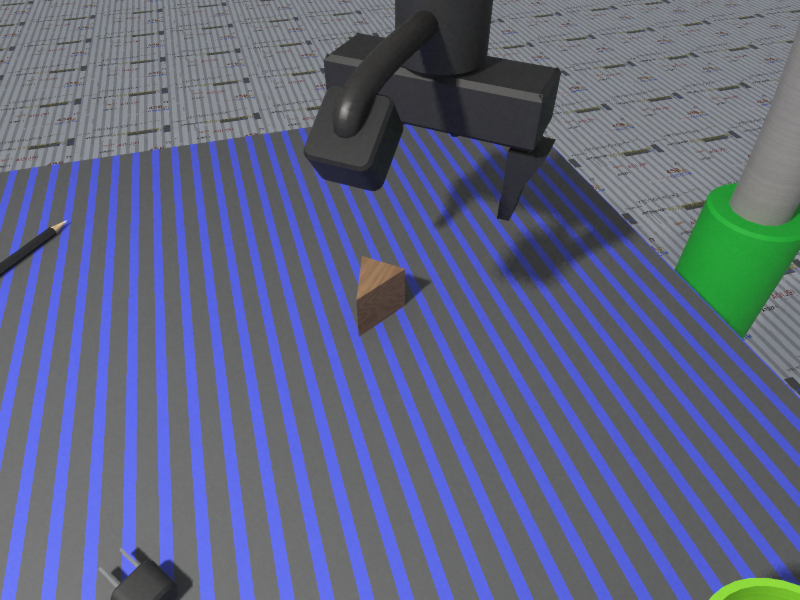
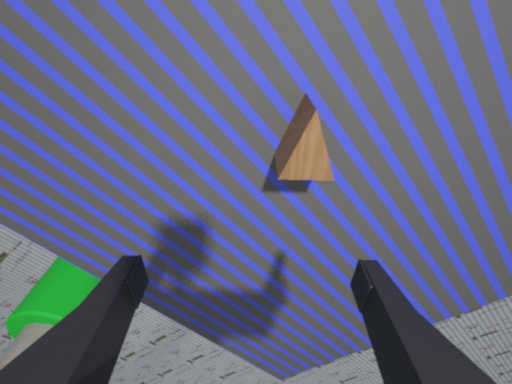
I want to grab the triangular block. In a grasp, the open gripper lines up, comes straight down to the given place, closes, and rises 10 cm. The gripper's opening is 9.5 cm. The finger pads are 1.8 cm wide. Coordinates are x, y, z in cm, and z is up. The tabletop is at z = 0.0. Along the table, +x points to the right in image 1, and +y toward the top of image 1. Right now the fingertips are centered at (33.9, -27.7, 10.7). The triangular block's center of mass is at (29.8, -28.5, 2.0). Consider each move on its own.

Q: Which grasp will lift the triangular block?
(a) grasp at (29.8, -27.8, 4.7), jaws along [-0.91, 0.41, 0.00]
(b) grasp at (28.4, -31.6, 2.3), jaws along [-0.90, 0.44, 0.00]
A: (b)
